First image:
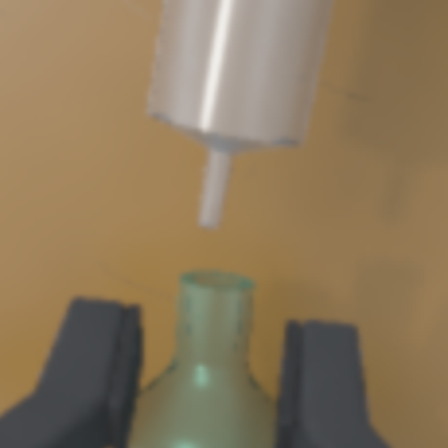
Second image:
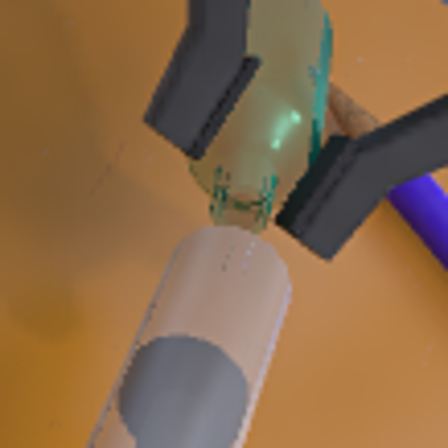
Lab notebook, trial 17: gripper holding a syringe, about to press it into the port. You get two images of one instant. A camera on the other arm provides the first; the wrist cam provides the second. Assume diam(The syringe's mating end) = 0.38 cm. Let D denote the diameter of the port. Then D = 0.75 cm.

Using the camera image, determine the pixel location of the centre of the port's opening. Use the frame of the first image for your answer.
[217, 280]

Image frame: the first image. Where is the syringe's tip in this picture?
[208, 226]

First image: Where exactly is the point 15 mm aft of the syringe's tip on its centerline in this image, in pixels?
[227, 117]

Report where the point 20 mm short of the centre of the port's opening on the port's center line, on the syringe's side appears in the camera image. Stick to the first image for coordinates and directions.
[228, 137]

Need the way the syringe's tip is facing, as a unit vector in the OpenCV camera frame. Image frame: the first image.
[-0.19, 0.93, 0.32]

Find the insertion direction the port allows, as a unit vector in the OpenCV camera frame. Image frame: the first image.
[-0.09, 0.92, 0.37]

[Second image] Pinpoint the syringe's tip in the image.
[244, 241]

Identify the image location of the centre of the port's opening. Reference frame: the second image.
[239, 212]

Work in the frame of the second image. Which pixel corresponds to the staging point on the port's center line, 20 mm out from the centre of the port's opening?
[228, 277]

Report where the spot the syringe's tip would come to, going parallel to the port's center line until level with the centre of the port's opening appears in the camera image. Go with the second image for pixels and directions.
[248, 217]

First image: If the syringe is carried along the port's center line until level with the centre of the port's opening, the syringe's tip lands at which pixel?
[204, 279]

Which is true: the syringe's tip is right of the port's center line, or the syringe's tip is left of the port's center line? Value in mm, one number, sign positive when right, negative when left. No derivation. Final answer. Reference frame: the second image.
+1.8

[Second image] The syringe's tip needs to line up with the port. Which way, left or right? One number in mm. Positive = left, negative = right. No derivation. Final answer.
+1.8

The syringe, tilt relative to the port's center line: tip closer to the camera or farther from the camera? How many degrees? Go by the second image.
0°

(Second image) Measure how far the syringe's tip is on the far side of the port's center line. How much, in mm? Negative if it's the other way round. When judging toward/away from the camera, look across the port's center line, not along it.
+0.7

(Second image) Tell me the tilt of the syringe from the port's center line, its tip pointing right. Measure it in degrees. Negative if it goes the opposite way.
+6

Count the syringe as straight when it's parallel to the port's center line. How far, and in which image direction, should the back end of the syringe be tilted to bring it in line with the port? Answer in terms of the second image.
6° to the right
